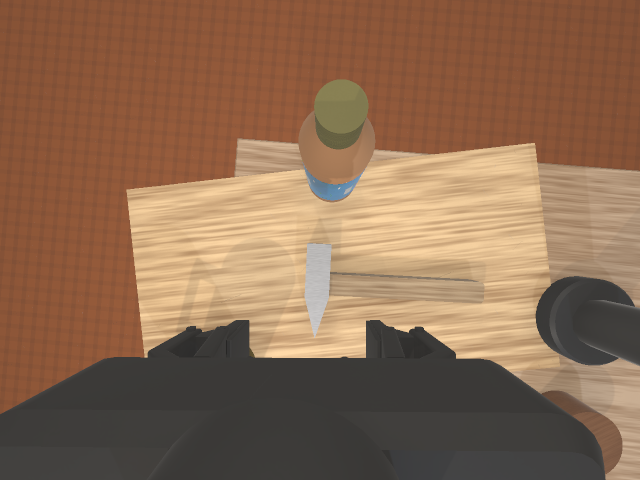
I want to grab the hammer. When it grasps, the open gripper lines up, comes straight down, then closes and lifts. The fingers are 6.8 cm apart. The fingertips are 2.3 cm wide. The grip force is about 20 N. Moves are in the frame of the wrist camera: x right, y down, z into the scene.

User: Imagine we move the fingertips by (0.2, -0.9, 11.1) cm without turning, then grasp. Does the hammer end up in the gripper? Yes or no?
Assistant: Yes

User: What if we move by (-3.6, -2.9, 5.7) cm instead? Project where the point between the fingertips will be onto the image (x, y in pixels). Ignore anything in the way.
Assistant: (267, 275)

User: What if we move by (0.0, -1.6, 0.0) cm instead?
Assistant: (307, 311)

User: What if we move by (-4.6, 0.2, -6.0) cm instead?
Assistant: (167, 414)

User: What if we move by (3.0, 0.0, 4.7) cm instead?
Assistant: (349, 315)
